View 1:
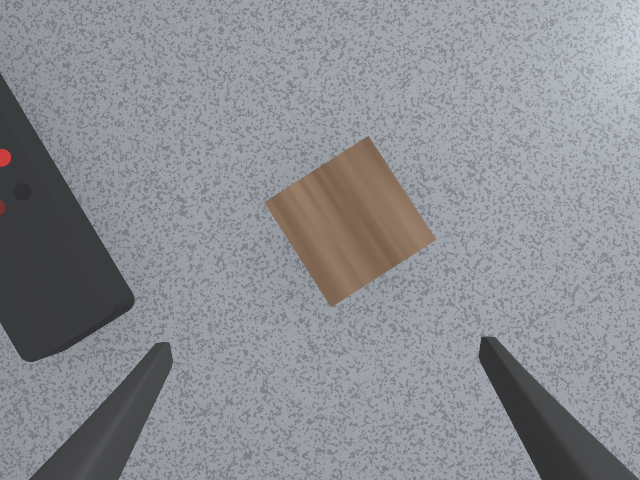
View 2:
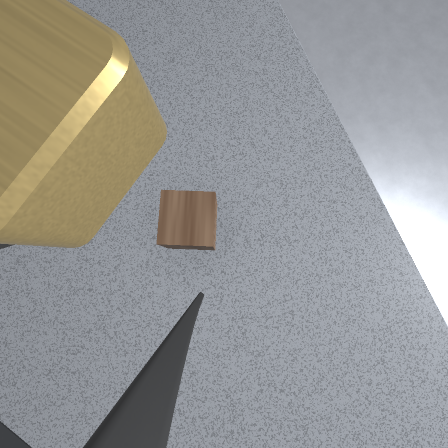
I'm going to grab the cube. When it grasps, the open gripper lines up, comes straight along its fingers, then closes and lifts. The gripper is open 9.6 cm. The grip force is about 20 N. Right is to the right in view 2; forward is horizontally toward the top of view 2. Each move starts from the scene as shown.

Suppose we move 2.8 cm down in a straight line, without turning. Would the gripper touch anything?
No.

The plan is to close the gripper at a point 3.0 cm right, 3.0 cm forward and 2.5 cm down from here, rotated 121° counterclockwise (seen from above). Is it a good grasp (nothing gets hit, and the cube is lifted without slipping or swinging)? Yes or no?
Yes

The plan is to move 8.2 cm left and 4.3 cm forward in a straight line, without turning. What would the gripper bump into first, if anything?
Nothing

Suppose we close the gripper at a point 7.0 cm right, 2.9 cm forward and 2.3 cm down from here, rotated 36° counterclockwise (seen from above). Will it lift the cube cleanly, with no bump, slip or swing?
No.

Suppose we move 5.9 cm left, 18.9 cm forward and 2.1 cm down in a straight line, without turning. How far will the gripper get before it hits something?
About 4.5 cm

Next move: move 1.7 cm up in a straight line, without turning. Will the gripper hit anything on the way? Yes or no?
No

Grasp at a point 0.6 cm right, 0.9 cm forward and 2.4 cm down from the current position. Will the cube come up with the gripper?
No

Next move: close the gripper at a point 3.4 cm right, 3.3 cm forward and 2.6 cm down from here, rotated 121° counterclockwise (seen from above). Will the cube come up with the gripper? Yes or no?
Yes

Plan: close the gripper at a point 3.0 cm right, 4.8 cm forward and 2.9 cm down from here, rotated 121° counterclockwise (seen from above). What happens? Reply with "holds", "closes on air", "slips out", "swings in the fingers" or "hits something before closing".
holds

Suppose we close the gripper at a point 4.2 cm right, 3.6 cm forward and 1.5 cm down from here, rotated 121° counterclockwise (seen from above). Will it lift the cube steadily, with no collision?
Yes.

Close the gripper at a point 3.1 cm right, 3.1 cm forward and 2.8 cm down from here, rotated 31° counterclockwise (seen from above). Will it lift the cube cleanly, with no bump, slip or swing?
Yes.

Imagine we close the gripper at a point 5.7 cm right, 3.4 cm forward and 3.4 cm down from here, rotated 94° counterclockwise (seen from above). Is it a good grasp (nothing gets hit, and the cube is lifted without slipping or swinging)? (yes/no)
no

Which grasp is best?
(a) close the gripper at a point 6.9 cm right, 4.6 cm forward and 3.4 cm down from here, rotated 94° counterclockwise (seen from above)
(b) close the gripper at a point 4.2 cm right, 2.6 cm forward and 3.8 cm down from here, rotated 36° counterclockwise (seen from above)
(b)
